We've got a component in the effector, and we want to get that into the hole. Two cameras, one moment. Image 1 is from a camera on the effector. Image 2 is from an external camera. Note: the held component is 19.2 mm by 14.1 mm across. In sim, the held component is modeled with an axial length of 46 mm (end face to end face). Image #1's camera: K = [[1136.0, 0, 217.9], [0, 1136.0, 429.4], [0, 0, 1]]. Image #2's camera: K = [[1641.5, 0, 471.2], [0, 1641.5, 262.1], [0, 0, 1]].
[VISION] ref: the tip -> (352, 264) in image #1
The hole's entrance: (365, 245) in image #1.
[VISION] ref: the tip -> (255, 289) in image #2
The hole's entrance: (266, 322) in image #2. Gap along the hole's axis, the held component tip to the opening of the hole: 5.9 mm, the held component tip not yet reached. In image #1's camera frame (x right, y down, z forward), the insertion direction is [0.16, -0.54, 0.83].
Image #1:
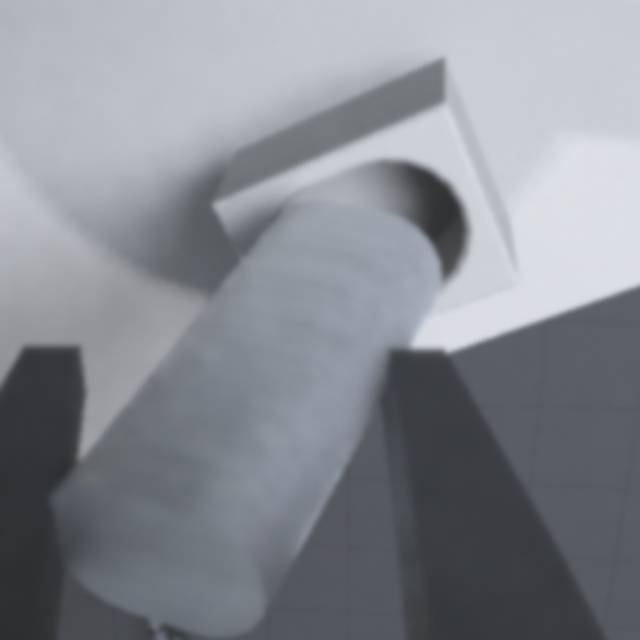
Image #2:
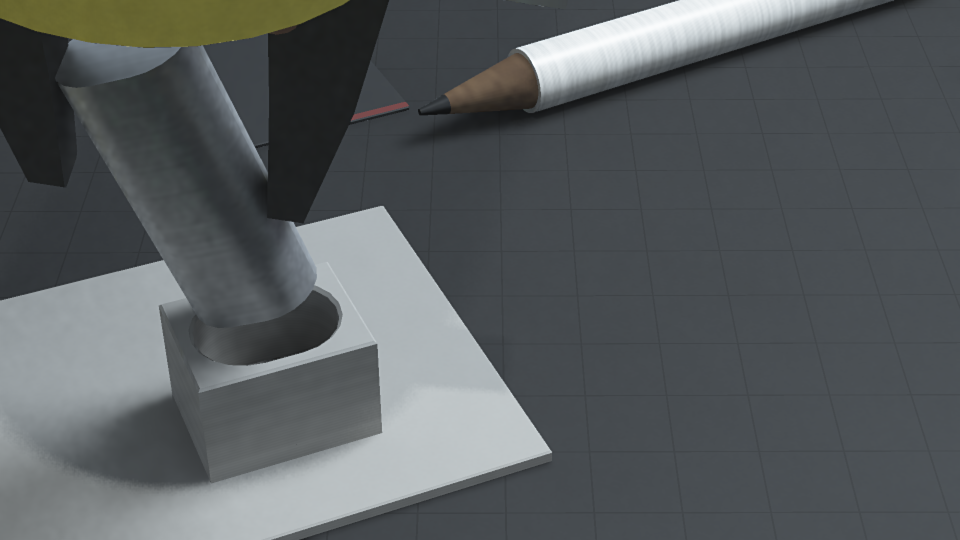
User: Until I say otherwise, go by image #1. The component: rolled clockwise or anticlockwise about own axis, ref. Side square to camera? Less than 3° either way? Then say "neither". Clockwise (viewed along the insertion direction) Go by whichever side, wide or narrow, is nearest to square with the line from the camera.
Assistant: anticlockwise
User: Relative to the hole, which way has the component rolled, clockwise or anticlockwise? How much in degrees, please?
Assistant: clockwise, 27.1°
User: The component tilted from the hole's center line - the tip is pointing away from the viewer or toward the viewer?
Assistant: toward
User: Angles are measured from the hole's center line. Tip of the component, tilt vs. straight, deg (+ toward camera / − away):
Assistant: 9.3°
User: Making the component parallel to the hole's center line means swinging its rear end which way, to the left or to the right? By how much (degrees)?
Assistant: right, 15.3°
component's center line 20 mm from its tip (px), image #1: (278, 373)
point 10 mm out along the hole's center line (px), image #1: (360, 285)
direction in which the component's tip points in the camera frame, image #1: [0.42, -0.60, 0.68]
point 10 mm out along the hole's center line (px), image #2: (260, 268)
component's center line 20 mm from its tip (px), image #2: (201, 191)
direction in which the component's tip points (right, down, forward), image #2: [0.29, 0.69, 0.67]
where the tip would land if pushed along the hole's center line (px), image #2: (259, 320)
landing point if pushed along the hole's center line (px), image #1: (355, 242)
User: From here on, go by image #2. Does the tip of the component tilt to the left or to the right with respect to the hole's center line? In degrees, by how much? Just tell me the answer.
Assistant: right, 17.3°
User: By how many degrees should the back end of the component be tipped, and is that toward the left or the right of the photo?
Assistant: 17.3°, toward the right.
